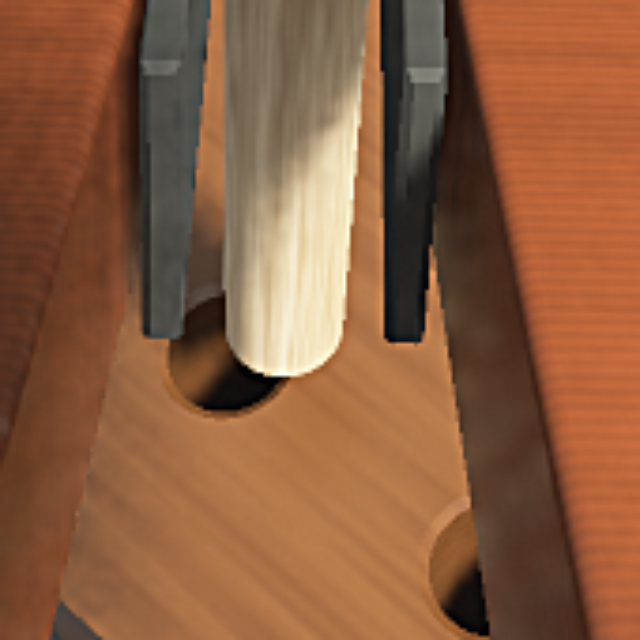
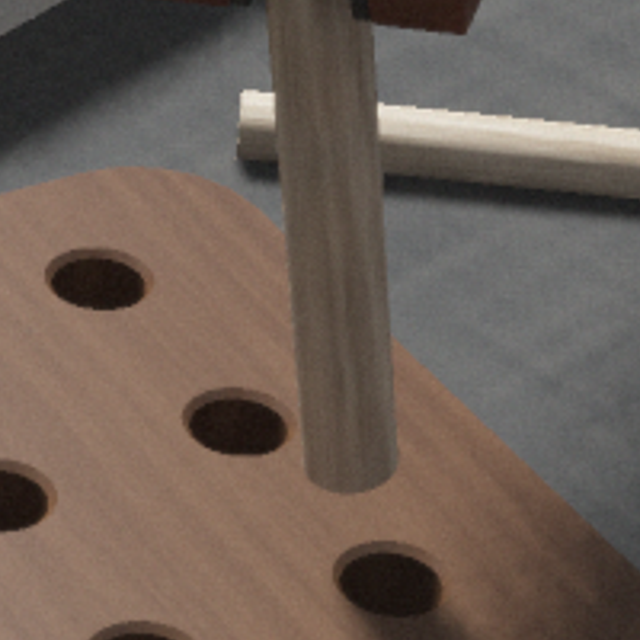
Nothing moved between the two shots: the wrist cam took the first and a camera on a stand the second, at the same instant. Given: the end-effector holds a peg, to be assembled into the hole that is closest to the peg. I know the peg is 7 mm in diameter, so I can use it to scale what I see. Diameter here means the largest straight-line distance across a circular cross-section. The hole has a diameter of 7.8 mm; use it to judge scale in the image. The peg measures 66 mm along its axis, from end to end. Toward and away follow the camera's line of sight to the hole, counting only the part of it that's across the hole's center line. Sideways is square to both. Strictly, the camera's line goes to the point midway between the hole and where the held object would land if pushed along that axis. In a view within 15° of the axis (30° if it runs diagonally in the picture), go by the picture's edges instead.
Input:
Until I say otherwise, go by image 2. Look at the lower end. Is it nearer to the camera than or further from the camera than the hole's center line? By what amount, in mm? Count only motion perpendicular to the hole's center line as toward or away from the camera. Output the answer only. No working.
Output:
further, 3 mm
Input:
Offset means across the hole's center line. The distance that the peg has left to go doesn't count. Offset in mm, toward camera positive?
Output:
-3 mm
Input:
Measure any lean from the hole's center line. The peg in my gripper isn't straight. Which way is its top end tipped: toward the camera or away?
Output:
Toward the camera.
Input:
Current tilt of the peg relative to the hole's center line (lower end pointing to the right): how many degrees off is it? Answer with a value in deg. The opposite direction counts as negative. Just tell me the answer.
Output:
8.7
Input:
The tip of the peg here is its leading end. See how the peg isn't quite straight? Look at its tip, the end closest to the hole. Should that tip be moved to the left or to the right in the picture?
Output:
Left
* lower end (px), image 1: (284, 322)
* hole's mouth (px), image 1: (226, 348)
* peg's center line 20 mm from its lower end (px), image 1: (291, 140)
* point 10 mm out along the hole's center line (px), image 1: (203, 287)
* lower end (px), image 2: (350, 462)
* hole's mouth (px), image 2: (392, 578)
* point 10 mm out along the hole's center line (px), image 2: (407, 472)
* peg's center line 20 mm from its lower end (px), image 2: (335, 247)
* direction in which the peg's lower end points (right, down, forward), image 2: [0.07, 0.72, 0.69]
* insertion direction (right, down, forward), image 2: [-0.09, 0.76, 0.64]
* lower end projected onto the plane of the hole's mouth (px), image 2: (339, 549)
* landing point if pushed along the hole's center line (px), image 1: (299, 371)
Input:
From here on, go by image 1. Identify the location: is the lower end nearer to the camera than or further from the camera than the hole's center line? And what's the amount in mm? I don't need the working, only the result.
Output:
nearer, 3 mm
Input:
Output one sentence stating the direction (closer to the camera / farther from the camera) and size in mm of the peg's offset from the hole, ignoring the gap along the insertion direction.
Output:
The peg is 3 mm closer to the camera.
